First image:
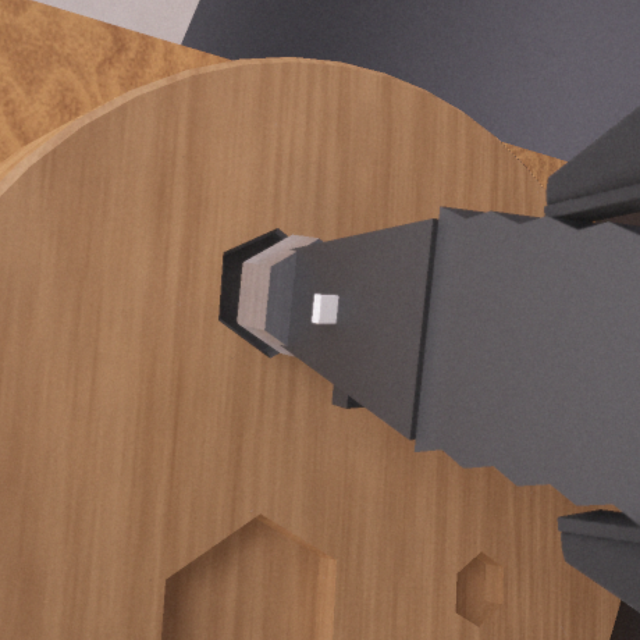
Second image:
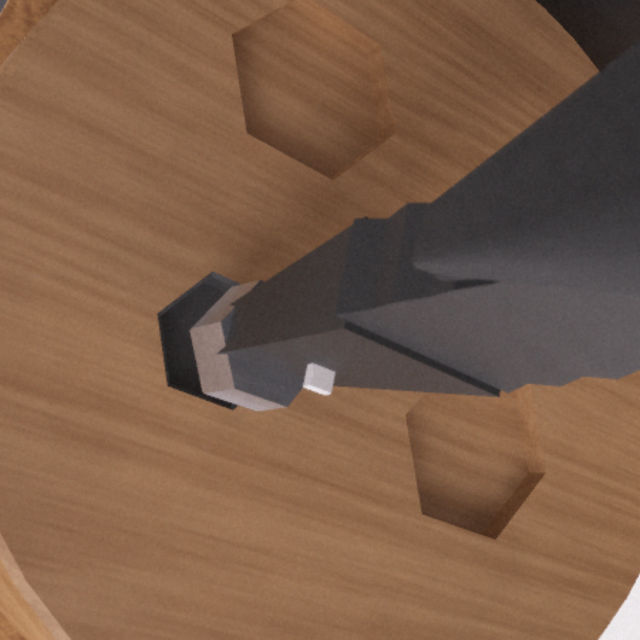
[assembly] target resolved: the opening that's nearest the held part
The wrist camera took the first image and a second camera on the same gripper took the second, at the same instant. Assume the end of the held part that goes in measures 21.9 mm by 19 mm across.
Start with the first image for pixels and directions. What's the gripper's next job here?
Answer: Swing the held part's tail end 12° toward the top of the picture and 3° to the near side, pivoting on its tip. Roll it 5° clockwise, as seen from its tail end. Shift the held part 2.4 mm to the far side. Then slide it straight in.
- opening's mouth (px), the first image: (274, 292)
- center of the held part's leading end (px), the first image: (283, 293)
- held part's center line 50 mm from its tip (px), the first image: (480, 333)
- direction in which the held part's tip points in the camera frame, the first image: [-0.77, -0.11, 0.62]
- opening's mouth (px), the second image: (222, 340)
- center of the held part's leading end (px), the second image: (240, 349)
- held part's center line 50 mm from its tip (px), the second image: (457, 307)
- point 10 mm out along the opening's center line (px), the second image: (247, 333)
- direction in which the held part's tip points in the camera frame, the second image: [-0.81, 0.20, 0.56]
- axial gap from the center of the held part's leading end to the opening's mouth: 7.0 mm
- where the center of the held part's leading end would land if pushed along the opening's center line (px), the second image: (222, 353)
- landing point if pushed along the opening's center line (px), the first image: (263, 296)
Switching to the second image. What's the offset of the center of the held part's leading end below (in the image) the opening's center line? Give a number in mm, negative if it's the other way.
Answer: 2.4
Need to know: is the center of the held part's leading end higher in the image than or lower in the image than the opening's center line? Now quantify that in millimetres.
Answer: lower, 2.4 mm
